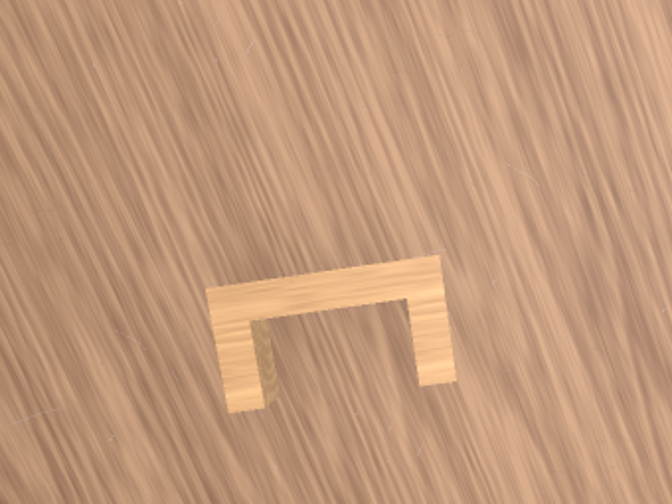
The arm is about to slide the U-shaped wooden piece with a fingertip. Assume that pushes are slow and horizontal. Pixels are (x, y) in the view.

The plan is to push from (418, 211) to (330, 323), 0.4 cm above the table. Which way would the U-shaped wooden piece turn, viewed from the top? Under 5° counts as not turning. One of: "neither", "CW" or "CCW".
CW
